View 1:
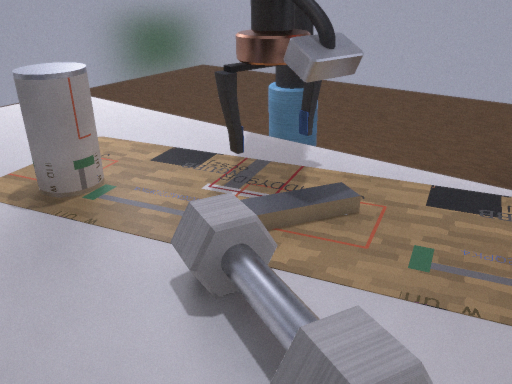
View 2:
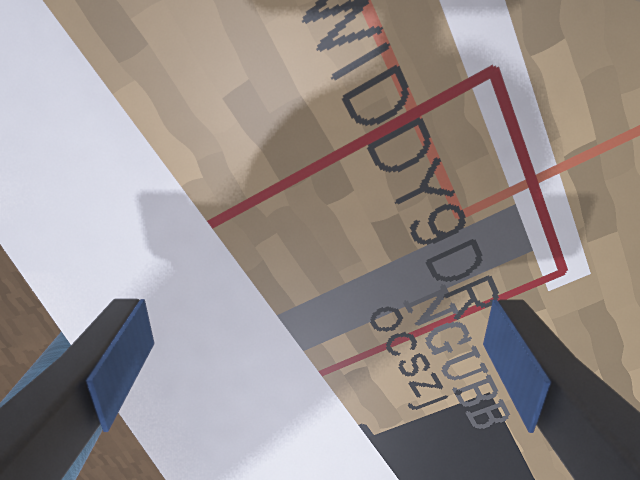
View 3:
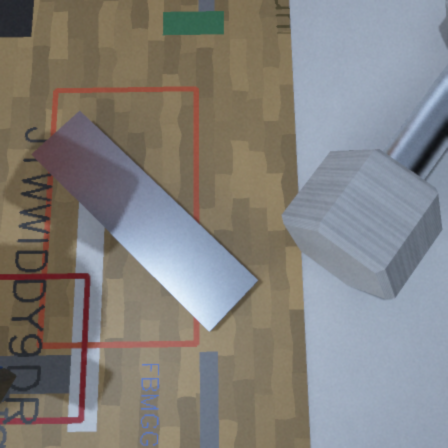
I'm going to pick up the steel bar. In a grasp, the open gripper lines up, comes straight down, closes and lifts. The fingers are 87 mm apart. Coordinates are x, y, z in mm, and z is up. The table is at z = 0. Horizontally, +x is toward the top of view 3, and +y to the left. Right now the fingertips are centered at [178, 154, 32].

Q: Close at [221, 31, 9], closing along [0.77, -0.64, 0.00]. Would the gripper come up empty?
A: No.
